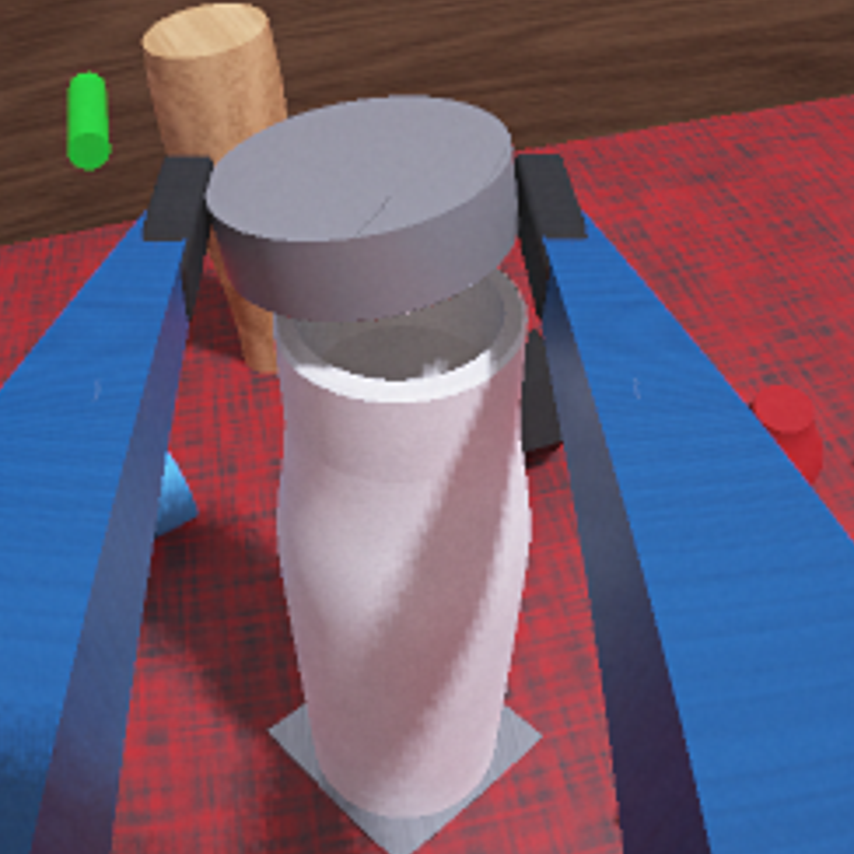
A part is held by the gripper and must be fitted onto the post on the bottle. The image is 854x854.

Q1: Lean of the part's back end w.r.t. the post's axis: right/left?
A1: Left

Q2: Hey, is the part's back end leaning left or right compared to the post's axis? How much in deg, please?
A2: 7.0 degrees left

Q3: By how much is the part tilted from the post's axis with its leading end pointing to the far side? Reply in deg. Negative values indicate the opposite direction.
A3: -4.0

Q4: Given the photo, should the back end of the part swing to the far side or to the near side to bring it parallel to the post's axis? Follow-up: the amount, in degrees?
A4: 4.0 degrees to the near side

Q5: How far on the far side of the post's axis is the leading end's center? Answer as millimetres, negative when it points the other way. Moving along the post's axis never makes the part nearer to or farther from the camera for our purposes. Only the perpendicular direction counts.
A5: 5.3

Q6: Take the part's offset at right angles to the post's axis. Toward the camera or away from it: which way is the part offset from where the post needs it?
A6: Away
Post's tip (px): (399, 308)
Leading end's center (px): (370, 234)
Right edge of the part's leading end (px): (518, 213)
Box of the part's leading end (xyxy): [226, 166, 519, 324]
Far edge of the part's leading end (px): (370, 168)
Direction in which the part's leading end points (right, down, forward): [0.18, 0.85, 0.49]
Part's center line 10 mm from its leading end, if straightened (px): (367, 170)
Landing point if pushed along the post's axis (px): (373, 285)
